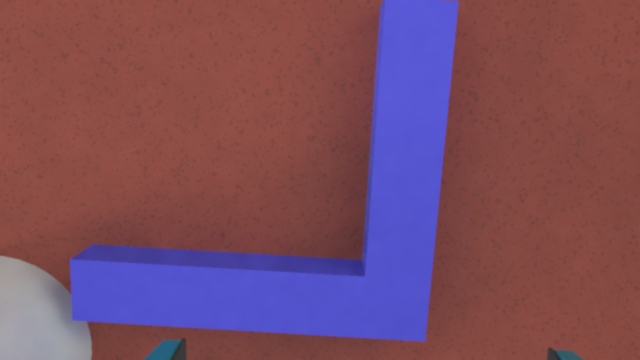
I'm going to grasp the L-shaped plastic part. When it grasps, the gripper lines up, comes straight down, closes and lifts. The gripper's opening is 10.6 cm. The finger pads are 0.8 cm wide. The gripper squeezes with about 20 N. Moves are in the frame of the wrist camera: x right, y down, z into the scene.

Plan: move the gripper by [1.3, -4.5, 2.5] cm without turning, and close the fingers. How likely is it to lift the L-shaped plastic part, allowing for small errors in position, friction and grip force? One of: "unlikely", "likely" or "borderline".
borderline
